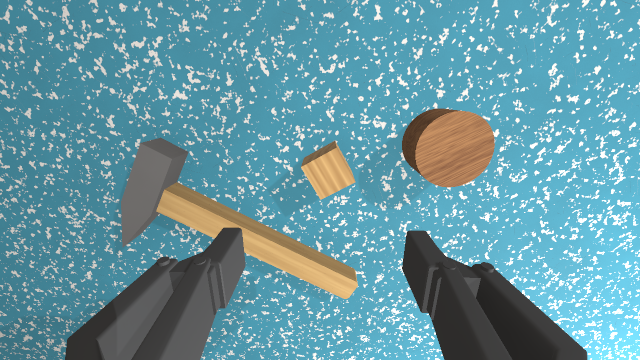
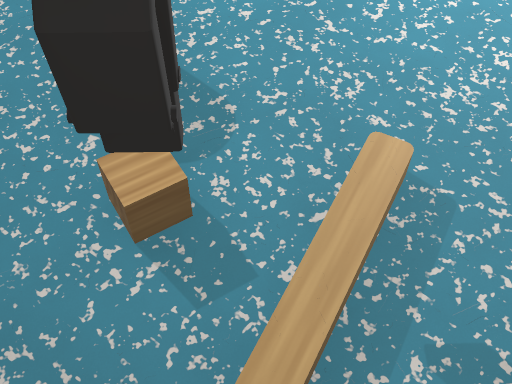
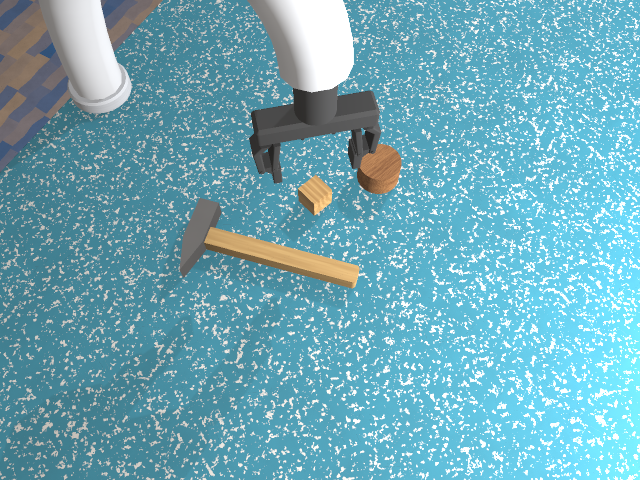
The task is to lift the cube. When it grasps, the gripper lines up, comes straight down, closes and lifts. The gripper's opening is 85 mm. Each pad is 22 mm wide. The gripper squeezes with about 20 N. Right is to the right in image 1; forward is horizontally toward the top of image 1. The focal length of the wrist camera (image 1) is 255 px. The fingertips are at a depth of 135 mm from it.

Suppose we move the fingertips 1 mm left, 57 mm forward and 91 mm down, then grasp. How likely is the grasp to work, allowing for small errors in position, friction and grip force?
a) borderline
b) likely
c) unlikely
c

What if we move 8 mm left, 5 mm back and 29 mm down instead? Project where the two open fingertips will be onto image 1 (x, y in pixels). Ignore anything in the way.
(246, 228) and (377, 230)

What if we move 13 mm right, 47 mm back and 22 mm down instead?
(279, 290) and (406, 292)

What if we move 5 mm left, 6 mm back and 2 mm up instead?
(234, 259) and (393, 262)
